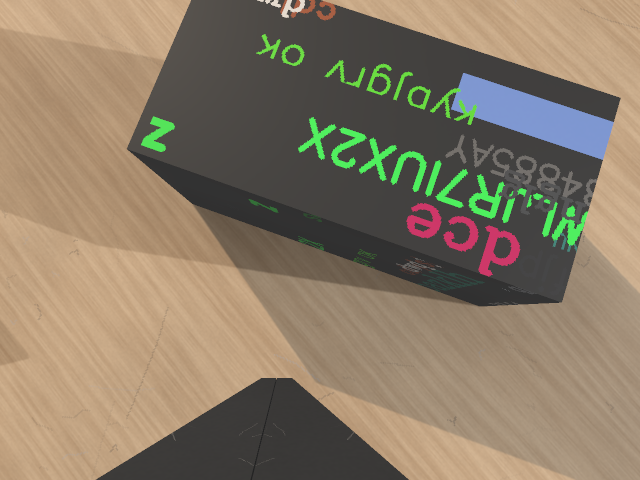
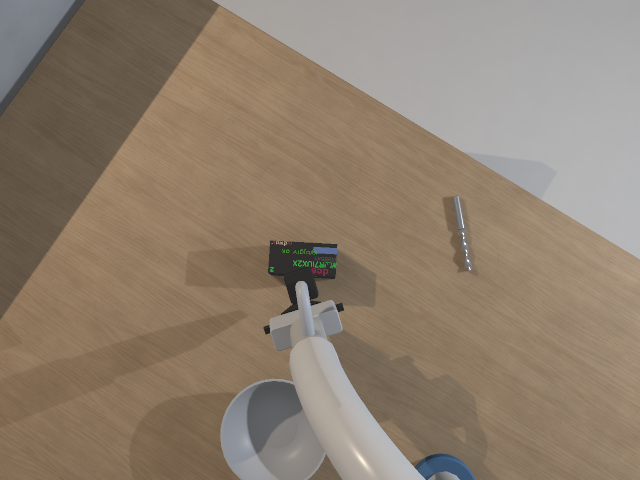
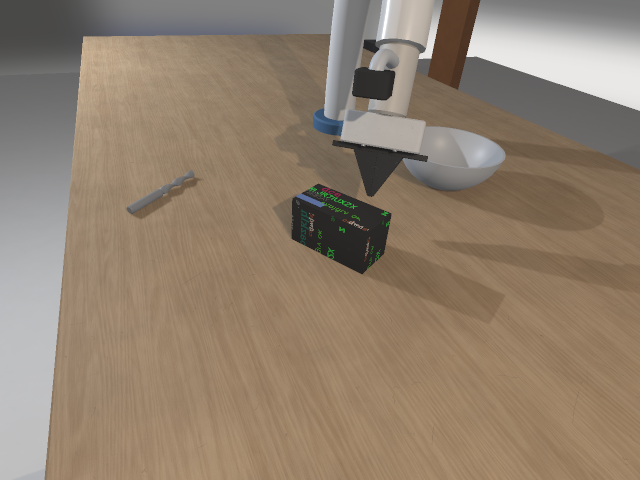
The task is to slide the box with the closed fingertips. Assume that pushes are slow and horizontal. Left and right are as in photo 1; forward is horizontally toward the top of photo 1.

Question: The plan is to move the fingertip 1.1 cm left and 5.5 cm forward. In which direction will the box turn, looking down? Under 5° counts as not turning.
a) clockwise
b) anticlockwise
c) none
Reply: a

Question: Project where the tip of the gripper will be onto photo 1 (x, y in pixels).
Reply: [232, 153]

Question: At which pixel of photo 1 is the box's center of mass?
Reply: [364, 161]

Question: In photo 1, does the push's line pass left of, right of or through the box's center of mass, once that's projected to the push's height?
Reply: Left of it

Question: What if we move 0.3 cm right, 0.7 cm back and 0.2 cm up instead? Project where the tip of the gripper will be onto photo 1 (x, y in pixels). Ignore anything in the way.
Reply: [290, 437]

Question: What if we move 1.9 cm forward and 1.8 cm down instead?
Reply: [285, 310]

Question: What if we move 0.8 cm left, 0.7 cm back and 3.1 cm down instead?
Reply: [258, 405]

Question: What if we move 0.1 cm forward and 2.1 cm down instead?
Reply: [285, 379]
